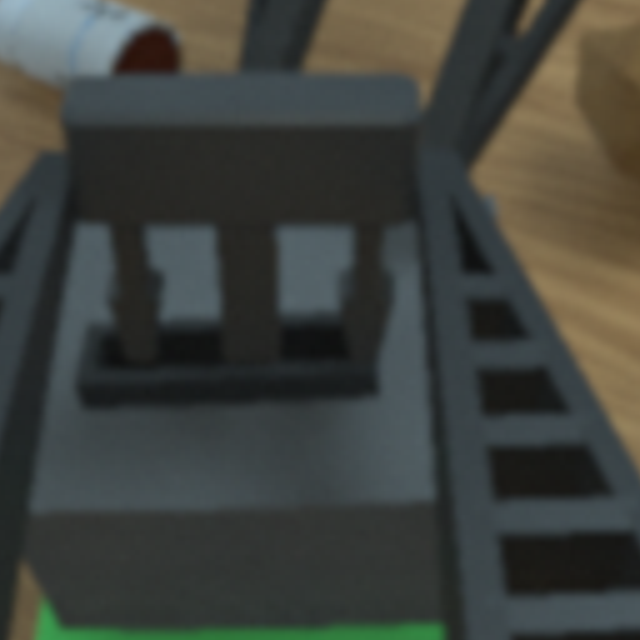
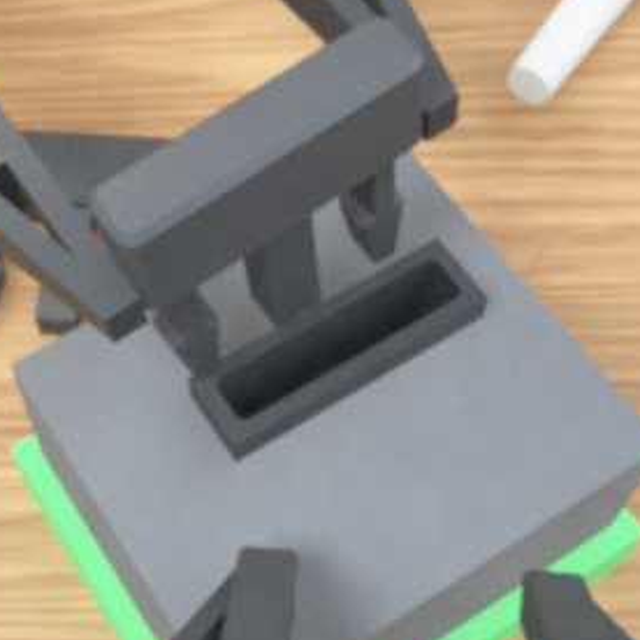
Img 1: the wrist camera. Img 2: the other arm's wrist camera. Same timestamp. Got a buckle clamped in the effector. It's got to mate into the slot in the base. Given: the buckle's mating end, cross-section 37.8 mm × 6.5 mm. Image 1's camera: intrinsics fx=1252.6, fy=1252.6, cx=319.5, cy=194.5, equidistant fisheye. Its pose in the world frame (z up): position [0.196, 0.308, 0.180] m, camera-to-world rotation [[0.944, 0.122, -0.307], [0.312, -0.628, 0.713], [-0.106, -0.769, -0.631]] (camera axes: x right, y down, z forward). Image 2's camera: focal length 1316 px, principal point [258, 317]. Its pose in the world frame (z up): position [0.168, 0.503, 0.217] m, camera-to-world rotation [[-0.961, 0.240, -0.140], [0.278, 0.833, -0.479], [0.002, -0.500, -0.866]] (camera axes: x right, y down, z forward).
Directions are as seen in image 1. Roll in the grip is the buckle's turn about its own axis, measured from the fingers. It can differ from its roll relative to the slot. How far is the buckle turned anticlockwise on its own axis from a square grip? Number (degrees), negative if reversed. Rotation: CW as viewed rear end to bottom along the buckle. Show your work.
Across its bottom, its midline runs from [130, 345] to [377, 346]
Square in the fingers, that would run from [130, 345] to [377, 346]
So it's rolled about 0°
=> 0
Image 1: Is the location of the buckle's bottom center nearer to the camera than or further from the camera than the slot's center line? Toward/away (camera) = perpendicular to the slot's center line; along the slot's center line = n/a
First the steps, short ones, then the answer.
Image 1: bottom at [253, 346], slot at [225, 346]
Image 2: bottom at [286, 299], slot at [340, 337]
Let g be the gap along the axis, d the offset away from image 1's camera, and s the offset to the right in image 1
s ≈ 3.8 mm
In image 1 it looks -0.9 mm out along the axis: 0.7 g + 0.71 d - 0.01 s = -0.9
In image 2 it looks 4.4 mm out along the axis: 0.49 g - 0.52 d - 0.7 s = 4.4
Solving: g = 6.4 mm, d = -7.5 mm
=> Nearer
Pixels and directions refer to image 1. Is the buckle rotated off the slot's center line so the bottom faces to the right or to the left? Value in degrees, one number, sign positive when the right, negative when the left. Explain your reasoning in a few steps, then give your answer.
Bottom at [253, 346]
30 mm back along its center line: [244, 176]
If it were straight, that would be at [218, 176]
The difference has a component of 25.1 px to the right
At about 8.26 px/mm, that's 25.1 / 8.26 = 3.0 mm
Its rear end leans asin(3.0 / 30) = 6° that way, so its bottom points to the left
=> -6
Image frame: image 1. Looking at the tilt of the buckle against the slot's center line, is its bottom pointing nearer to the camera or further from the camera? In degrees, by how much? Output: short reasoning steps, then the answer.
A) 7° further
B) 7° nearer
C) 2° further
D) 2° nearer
Bottom at [253, 346]
30 mm back along its center line: [244, 176]
If it were straight, that would be at [218, 176]
The difference has a component of 5.0 px nearer to the camera
At about 5.05 px/mm, that's 5.0 / 5.05 = 1.0 mm
Its rear end leans asin(1.0 / 30) = 2° that way, so its bottom points further from the camera
=> C
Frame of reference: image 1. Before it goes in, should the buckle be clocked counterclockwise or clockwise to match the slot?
clockwise
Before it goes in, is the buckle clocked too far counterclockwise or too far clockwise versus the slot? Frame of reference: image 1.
counterclockwise
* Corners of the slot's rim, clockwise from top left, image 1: [100, 333], [360, 320], [360, 359], [92, 371]
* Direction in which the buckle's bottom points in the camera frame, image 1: [0.00, 0.77, 0.64]
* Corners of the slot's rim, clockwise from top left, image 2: [212, 382], [433, 256], [464, 293], [241, 423]
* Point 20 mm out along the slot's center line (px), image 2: [349, 262]
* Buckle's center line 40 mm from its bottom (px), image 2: [260, 135]
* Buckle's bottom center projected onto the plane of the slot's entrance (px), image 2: [285, 321]
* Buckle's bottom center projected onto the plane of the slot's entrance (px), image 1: [259, 377]
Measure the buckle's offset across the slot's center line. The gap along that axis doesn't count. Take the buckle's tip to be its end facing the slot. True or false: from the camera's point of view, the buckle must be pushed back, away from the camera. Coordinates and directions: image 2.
False
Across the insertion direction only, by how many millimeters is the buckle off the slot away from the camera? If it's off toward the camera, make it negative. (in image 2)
+1.8 mm
